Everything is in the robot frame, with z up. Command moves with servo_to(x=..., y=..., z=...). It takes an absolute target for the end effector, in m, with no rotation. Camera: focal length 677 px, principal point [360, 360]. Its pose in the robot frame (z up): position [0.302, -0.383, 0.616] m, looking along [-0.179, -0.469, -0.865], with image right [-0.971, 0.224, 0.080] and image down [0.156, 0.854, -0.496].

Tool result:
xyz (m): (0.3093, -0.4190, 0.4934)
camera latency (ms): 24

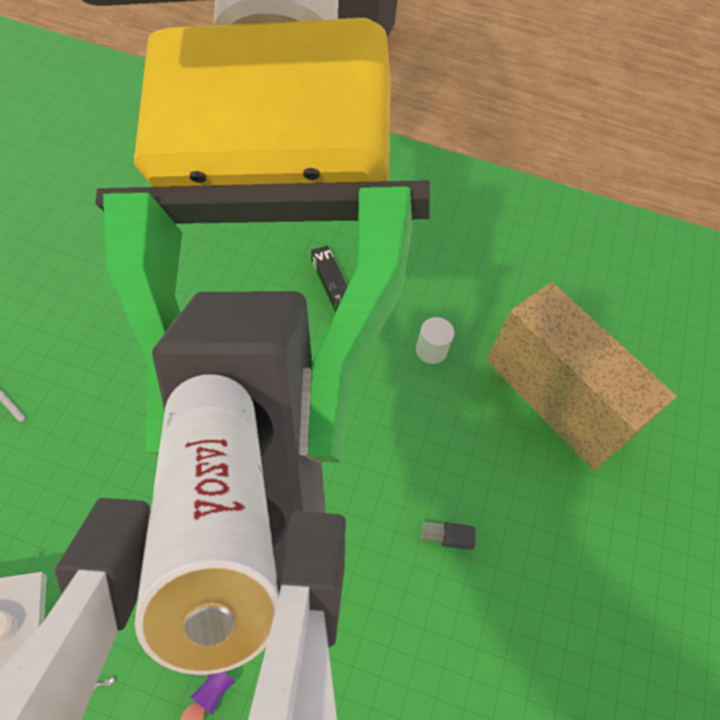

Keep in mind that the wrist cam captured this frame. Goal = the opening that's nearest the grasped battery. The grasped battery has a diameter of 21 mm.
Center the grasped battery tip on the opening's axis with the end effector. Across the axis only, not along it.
servo_to(x=0.3073, y=-0.4139, z=0.4866)
